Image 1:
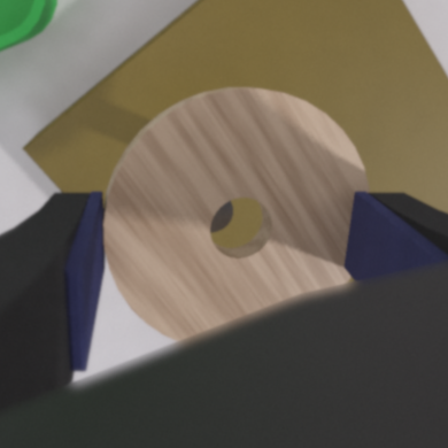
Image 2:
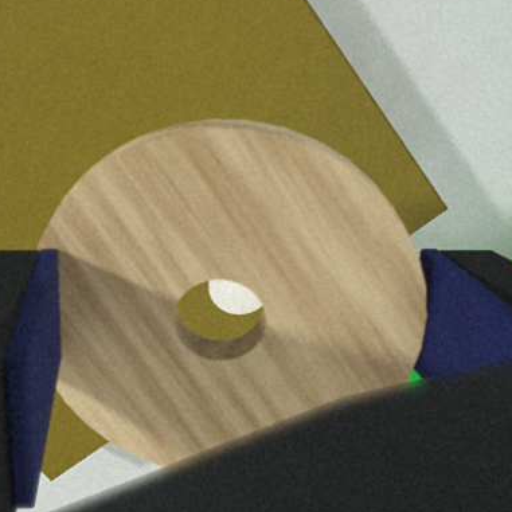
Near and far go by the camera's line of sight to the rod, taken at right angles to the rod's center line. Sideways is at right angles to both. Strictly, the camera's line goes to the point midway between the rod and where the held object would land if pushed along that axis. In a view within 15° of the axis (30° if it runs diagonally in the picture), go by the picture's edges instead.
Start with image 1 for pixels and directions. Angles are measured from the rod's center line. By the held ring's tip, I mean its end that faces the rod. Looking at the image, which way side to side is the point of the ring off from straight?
Left

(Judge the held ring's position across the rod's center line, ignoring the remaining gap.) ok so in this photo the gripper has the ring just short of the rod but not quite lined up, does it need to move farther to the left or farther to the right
farther to the left
